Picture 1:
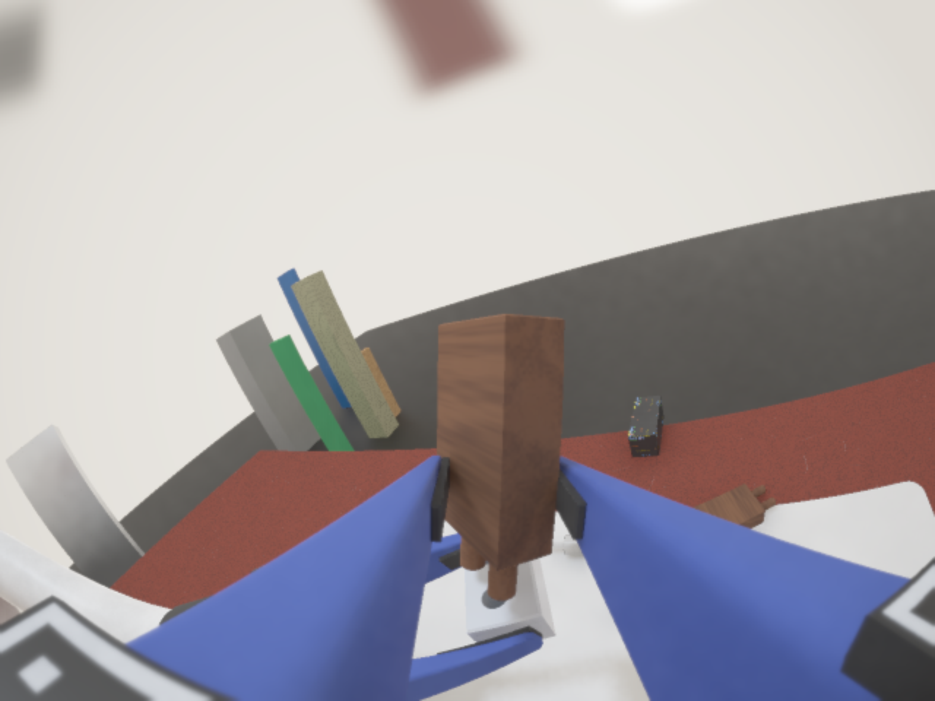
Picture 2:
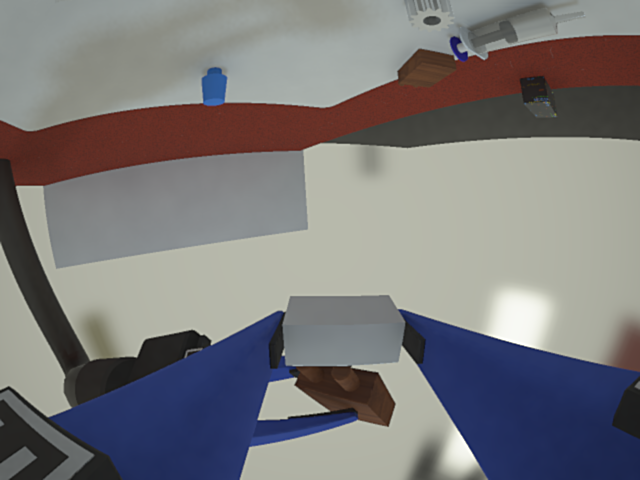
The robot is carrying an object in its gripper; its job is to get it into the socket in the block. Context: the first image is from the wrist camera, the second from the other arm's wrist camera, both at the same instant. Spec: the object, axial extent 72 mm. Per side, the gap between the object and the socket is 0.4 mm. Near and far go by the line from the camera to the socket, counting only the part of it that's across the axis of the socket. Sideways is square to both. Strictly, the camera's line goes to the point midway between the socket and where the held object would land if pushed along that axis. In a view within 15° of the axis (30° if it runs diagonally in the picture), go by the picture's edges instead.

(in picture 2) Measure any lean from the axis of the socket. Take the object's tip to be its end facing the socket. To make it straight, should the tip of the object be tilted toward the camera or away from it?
The tip should be tilted 25° away from the camera.
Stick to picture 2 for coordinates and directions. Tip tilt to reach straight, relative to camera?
25° away from the camera.
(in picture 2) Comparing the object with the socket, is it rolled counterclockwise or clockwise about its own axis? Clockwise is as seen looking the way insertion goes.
Counterclockwise
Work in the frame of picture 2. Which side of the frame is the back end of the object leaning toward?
Right
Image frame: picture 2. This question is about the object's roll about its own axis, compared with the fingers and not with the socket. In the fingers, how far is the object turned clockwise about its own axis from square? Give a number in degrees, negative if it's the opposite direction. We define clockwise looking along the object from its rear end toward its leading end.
-26
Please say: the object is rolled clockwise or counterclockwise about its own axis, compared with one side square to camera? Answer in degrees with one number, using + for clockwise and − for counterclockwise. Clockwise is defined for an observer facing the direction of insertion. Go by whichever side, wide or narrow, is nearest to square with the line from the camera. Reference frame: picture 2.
29
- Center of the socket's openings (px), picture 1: (492, 574)
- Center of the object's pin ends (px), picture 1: (486, 579)
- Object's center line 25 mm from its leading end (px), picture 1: (489, 502)
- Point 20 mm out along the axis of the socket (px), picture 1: (467, 539)
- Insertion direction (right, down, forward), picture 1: [0.39, 0.85, 0.35]
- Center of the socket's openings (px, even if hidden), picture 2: (338, 351)
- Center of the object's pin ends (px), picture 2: (321, 366)
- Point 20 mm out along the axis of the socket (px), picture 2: (337, 388)
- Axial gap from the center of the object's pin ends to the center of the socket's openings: 7.9 mm
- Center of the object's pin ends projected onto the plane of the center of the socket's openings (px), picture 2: (321, 350)
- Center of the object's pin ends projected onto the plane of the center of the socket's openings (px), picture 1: (495, 591)
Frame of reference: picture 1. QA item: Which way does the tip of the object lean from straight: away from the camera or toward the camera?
The tip leans 12° toward the camera.
